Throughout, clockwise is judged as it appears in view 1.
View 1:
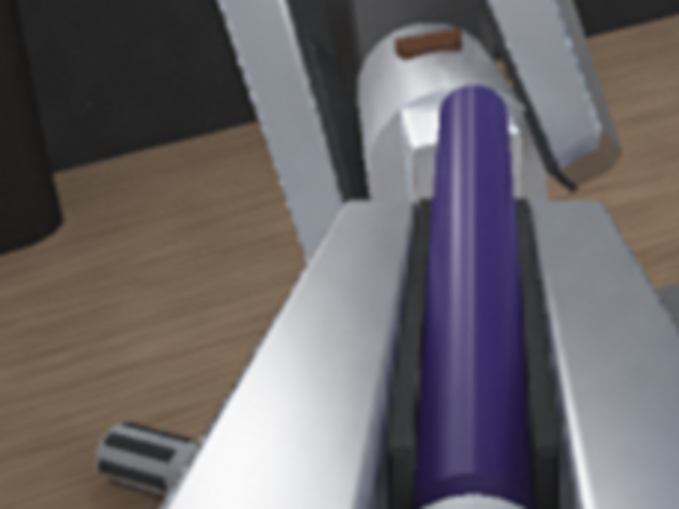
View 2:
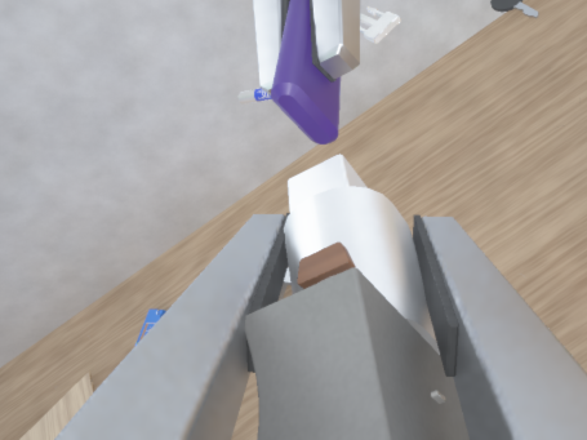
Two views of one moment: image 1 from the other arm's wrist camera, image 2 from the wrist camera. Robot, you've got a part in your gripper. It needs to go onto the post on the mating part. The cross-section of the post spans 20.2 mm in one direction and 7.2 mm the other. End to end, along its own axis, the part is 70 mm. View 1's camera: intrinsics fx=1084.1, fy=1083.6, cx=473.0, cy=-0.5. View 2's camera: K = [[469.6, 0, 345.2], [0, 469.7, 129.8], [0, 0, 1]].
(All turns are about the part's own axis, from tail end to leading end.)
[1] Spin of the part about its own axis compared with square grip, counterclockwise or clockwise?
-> clockwise
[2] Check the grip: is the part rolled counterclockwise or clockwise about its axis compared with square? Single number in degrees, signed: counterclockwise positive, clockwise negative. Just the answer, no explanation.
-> -28
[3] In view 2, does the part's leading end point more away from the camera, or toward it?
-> away
